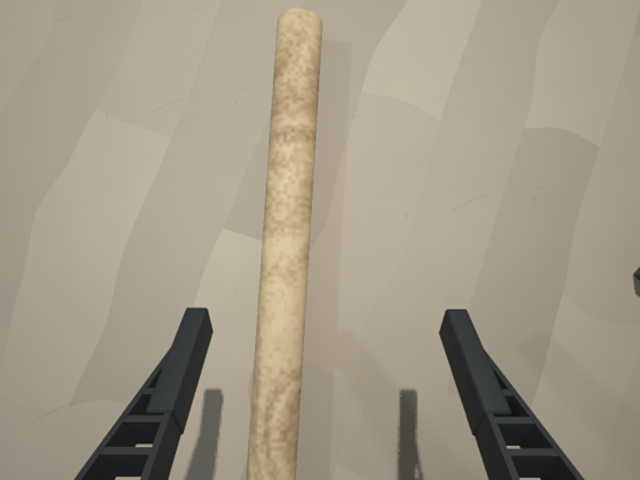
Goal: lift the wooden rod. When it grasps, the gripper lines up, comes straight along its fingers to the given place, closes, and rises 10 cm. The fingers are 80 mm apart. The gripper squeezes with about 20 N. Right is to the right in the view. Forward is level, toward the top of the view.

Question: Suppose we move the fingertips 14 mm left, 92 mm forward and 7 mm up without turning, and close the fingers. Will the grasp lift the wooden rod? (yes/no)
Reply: no

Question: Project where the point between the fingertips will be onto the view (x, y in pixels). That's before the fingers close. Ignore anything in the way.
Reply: (285, 53)

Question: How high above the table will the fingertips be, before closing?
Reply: 57 mm

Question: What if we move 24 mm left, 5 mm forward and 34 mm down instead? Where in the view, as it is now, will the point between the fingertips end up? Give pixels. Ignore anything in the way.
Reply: (269, 297)

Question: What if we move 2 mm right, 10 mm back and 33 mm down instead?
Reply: (328, 331)

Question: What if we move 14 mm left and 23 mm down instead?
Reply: (291, 312)

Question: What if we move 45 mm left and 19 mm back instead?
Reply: (195, 375)
